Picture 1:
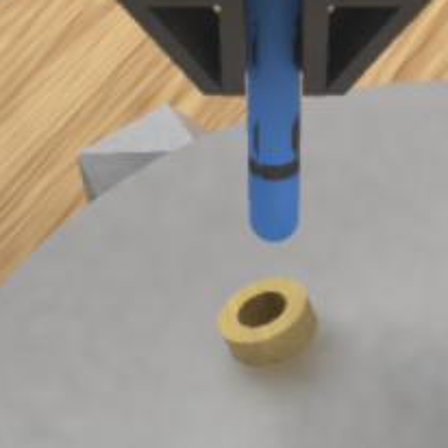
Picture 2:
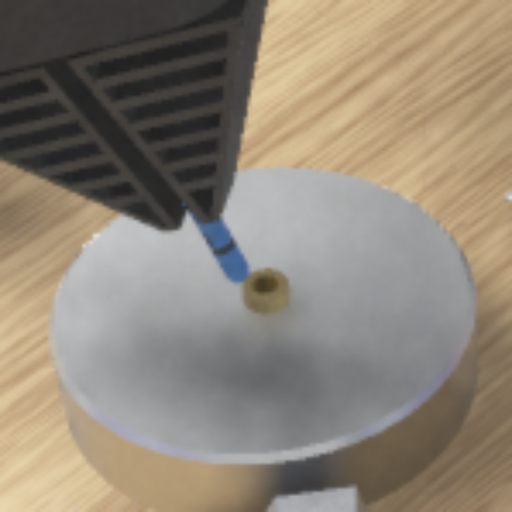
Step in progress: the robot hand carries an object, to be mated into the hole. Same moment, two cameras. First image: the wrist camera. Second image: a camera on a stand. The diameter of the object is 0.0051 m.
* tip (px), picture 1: [274, 237]
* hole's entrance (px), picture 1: [261, 309]
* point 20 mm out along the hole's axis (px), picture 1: [187, 154]
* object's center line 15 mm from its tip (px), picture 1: [274, 109]
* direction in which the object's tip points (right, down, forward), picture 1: [0.00, 0.73, 0.68]
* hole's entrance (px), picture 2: [265, 284]
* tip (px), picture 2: [242, 279]
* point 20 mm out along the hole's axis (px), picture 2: [255, 208]
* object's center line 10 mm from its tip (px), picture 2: [221, 242]
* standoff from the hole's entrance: 5.1 mm
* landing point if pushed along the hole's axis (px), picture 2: [245, 298]
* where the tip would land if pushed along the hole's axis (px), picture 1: [290, 274]
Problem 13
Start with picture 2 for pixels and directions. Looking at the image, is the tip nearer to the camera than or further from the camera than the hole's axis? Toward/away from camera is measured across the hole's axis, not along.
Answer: nearer
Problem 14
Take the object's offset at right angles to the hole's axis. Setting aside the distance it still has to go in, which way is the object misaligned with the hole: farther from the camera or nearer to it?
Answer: Nearer
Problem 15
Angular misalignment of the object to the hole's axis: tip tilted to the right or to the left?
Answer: right
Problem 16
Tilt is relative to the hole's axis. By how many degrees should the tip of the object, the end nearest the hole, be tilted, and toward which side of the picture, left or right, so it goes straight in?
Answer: 19° to the left
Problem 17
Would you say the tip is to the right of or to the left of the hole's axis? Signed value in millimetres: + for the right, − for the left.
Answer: -4.4
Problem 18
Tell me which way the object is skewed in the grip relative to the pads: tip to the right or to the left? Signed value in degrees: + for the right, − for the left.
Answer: 0
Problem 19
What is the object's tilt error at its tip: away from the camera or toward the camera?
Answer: The tip is off by 7° toward the camera.
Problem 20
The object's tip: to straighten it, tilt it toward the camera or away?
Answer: Away, by 7°.
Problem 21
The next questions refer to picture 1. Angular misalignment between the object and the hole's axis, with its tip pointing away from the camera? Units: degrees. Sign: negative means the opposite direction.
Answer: 6
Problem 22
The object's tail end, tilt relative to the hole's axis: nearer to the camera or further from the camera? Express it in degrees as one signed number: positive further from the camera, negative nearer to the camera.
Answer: -6
